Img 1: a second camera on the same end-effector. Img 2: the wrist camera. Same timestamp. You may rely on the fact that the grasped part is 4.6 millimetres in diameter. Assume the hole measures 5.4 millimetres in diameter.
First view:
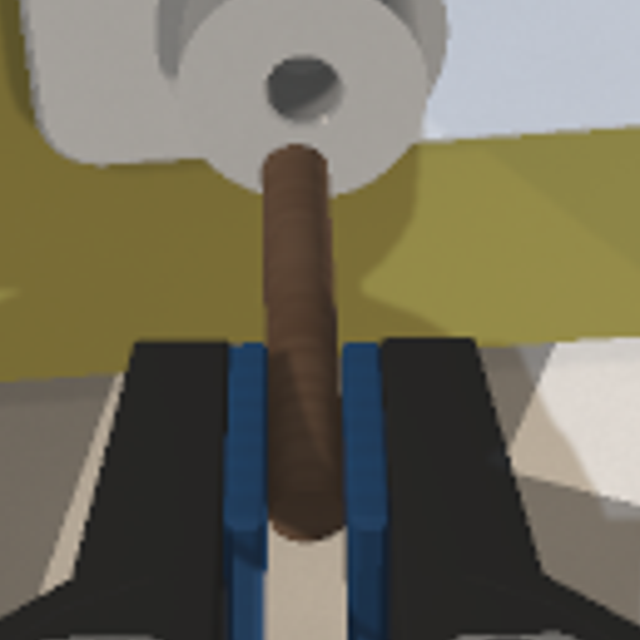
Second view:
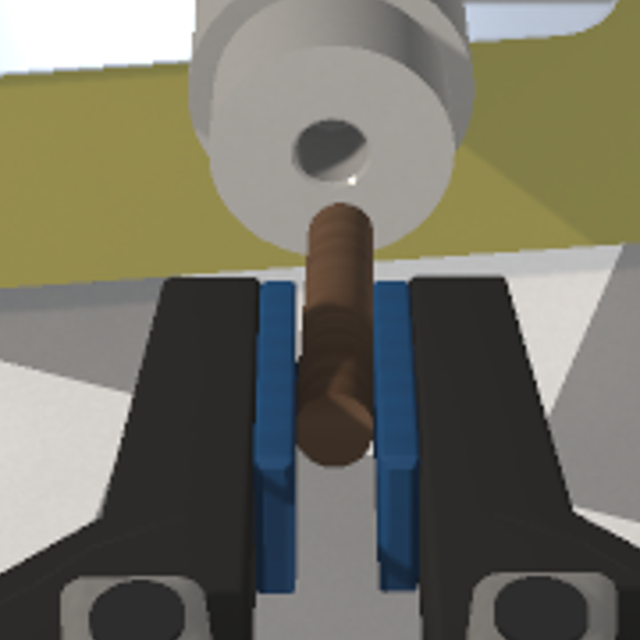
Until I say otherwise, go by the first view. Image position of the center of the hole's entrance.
(302, 91)

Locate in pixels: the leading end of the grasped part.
(294, 169)

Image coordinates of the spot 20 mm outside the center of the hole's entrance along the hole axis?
(304, 244)

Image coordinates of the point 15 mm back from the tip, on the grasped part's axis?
(301, 334)

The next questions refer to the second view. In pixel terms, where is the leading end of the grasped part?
(341, 233)

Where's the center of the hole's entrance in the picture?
(331, 153)

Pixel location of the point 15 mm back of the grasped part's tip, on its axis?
(337, 326)

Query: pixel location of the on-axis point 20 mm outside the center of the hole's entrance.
(333, 318)

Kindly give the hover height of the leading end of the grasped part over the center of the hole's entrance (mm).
10.6

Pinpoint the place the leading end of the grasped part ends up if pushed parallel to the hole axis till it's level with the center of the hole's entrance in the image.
(339, 151)

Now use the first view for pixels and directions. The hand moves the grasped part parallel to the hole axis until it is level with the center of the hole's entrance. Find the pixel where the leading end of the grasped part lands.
(294, 93)

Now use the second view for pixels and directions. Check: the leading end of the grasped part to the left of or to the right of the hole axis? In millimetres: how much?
0.6 mm right

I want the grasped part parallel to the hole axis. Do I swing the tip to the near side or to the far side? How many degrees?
12 degrees to the near side

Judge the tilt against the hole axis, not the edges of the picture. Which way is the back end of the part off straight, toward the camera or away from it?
Toward the camera, by 12°.

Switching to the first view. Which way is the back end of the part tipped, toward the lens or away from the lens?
Away from the lens

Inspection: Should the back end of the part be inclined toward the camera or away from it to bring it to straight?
The back end should be inclined 12° toward the camera.

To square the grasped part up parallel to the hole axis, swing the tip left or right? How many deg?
1 degree right
